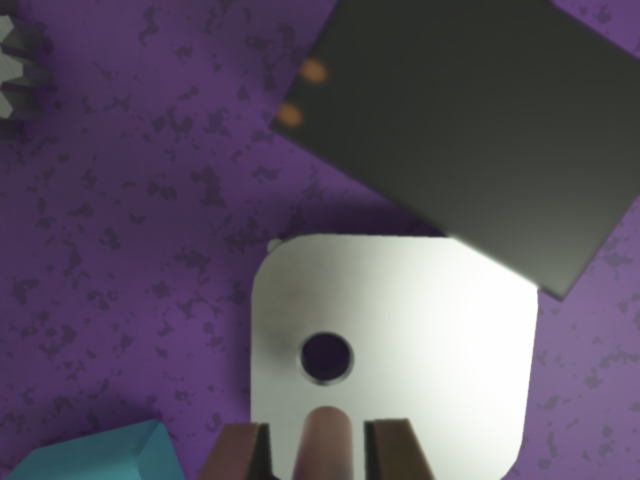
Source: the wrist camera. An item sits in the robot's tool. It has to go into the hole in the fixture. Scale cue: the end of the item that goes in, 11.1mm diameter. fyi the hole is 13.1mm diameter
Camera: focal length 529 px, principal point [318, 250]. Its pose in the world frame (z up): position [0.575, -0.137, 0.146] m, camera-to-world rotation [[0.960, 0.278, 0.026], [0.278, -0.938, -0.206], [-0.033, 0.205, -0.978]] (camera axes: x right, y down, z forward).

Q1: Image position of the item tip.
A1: [327, 430]
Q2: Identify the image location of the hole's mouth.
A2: [325, 359]
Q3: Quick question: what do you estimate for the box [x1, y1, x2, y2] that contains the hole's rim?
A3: [300, 335, 350, 382]
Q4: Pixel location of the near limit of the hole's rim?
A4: [326, 335]
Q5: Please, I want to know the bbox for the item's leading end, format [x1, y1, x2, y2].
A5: [302, 405, 352, 455]
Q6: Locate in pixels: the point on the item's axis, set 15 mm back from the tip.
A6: [324, 463]
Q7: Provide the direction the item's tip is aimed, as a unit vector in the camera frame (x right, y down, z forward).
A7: [0.05, -0.08, 1.00]
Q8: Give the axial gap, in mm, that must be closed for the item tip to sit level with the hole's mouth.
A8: 22.9 mm
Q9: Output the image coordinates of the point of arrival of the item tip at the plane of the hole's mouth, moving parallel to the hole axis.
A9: [328, 383]
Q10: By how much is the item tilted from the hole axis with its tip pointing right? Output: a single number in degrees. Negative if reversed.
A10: 1
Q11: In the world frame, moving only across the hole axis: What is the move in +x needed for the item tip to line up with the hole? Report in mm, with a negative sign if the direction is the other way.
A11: -2.7
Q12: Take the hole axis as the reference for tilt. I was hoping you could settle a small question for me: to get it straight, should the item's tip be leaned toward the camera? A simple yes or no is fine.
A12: Yes
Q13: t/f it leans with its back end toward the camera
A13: true
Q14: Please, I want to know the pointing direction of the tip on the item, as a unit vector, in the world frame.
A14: [0.06, -0.11, -0.99]
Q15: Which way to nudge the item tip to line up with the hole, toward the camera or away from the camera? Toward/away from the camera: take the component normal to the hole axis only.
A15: Toward
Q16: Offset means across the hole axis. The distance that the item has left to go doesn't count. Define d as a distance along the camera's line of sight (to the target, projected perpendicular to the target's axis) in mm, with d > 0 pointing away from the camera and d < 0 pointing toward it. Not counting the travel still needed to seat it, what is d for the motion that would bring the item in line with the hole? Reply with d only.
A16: -6.6
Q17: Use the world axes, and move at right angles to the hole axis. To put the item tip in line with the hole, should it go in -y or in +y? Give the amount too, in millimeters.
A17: +y, 6.1 mm
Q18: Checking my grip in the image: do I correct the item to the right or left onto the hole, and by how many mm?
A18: Left, 1.2 mm
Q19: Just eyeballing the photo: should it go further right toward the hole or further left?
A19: It should go further left.
